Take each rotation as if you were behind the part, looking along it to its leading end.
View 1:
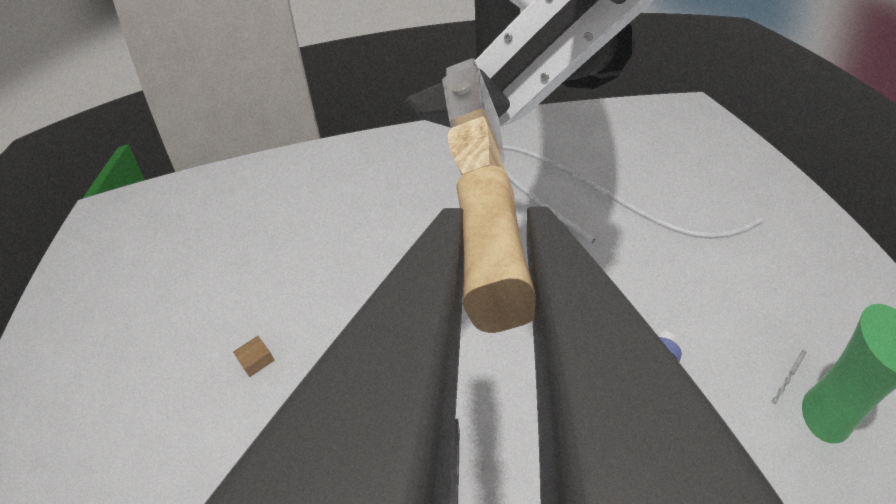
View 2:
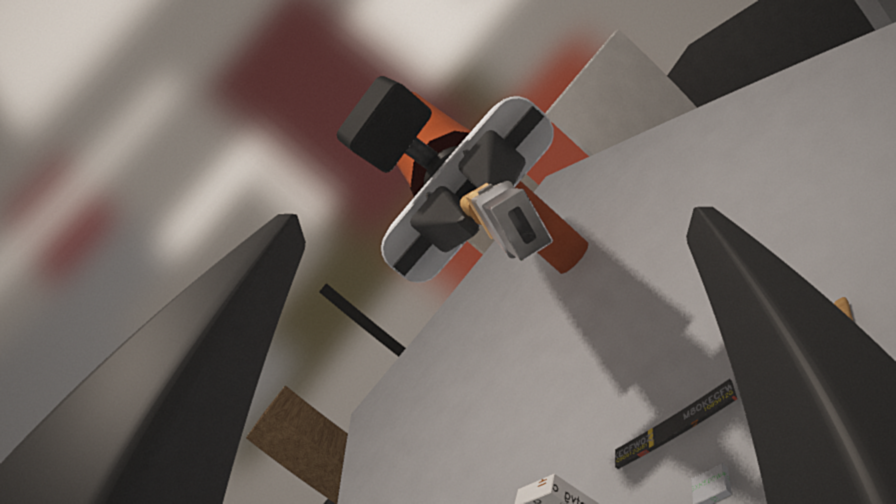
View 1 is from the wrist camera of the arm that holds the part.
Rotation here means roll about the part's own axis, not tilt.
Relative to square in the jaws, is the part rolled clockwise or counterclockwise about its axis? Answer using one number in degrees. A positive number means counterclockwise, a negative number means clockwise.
+18
